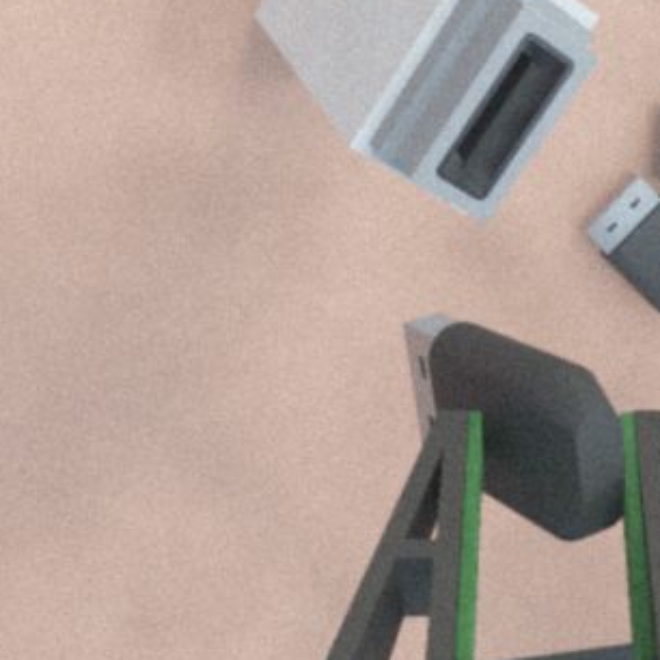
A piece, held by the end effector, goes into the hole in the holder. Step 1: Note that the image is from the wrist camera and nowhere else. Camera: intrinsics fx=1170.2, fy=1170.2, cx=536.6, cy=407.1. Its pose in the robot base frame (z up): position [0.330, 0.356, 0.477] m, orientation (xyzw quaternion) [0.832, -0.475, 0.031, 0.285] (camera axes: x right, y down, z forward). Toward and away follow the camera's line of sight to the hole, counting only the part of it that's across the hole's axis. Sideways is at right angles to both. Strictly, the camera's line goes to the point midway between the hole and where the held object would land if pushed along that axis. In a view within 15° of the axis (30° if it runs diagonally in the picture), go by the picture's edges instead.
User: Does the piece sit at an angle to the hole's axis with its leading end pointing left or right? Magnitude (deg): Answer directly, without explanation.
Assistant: 21 degrees left
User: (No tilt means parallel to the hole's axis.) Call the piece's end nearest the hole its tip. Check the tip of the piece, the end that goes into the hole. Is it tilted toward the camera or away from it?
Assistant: Away from it
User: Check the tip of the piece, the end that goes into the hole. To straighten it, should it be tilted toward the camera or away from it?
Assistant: Toward the camera
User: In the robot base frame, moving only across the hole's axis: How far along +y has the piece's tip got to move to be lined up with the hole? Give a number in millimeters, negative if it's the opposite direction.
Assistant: 11.4
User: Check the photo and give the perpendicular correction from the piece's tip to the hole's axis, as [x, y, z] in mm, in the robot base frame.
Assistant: [36.5, 11.4, 3.1]
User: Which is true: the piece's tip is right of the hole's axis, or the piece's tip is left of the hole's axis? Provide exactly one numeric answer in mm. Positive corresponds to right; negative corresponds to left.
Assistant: -26.6
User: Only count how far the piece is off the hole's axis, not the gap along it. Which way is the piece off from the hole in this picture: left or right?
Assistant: left
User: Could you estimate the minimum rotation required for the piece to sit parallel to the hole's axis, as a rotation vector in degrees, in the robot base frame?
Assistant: [-7, -20, -1]
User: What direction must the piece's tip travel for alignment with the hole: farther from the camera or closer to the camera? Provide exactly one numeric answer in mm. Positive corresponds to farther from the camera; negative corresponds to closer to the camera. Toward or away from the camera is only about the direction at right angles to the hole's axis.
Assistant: -27.7
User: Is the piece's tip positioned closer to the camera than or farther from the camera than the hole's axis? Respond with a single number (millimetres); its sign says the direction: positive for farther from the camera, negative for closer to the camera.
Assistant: 27.7
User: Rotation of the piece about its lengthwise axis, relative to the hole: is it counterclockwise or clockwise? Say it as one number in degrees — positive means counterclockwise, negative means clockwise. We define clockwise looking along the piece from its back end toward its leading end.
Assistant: 38
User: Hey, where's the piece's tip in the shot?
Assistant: [430, 383]
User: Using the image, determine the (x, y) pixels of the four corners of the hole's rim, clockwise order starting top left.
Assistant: [529, 38], [568, 65], [481, 195], [441, 171]
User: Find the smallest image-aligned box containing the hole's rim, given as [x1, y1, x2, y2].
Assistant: [441, 38, 568, 195]
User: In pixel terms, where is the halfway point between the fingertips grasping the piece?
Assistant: [550, 429]
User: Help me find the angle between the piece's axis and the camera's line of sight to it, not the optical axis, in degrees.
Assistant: 32
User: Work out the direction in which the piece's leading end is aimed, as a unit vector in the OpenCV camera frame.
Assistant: [-0.54, -0.25, 0.80]
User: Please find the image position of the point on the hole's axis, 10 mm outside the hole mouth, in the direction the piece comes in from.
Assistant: [524, 143]
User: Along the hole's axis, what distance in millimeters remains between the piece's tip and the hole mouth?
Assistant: 4.4 mm
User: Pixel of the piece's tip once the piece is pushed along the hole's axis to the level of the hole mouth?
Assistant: [424, 368]
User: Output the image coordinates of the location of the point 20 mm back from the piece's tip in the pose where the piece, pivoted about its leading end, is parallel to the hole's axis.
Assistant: [461, 459]
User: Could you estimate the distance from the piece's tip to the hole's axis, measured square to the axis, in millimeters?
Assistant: 38.4
